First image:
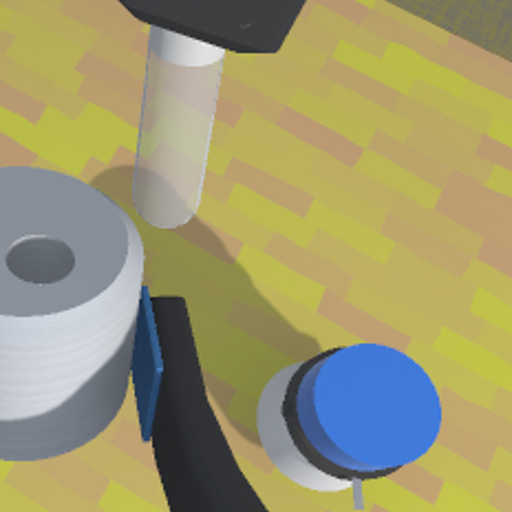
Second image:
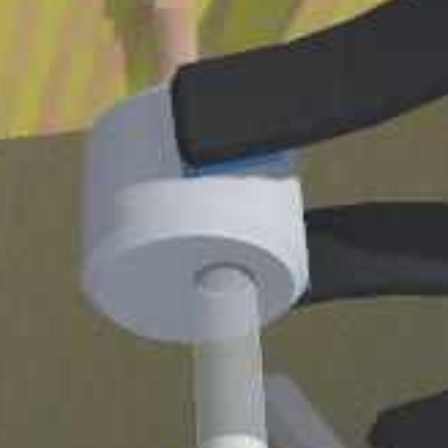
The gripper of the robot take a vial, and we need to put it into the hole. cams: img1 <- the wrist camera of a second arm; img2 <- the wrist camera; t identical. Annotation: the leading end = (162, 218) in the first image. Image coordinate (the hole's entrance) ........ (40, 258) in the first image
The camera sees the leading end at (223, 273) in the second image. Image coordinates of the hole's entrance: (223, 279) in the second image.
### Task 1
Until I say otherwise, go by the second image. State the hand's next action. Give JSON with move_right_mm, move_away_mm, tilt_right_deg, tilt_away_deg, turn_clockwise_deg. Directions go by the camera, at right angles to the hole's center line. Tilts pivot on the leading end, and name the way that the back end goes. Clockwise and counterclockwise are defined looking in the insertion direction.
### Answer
{"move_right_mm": -0.1, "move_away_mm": 15.5, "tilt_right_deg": 0, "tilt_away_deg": 0, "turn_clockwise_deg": 0}
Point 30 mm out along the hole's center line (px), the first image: (48, 74)
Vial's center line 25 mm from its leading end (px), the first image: (185, 54)
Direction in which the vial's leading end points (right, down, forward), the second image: [-0.02, -0.83, 0.56]
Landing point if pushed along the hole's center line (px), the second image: (220, 219)
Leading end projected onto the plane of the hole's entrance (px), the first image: (155, 269)
